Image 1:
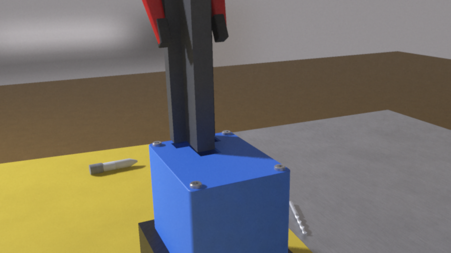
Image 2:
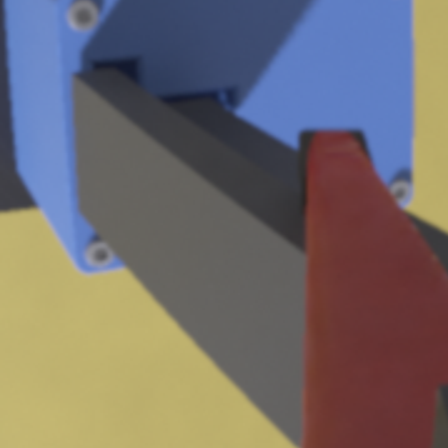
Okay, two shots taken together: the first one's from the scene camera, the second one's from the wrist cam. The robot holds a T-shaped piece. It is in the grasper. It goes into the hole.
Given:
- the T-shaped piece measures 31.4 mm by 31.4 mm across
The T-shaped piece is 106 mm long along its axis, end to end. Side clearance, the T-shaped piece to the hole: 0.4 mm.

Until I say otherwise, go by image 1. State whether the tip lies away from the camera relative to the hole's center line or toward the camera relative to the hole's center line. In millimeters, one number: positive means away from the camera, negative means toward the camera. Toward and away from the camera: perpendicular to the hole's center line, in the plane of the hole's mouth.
6

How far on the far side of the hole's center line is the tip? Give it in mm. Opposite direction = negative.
6

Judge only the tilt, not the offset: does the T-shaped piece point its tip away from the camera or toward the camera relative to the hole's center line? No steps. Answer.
Away

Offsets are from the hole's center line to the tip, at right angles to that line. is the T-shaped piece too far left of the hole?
yes

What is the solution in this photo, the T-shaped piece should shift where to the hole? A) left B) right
B
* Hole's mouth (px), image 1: [201, 146]
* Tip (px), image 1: [198, 142]
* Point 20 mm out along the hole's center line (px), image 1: [200, 119]
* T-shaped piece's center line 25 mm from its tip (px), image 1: [196, 109]
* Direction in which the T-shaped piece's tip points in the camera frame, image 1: [0.02, 0.93, 0.36]
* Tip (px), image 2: [143, 134]
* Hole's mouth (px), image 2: [168, 127]
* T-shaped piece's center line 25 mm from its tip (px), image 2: [192, 173]
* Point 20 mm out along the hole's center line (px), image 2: [202, 154]
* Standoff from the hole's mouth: 1 mm
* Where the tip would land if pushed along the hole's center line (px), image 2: [141, 132]
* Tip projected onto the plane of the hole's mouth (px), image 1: [198, 144]
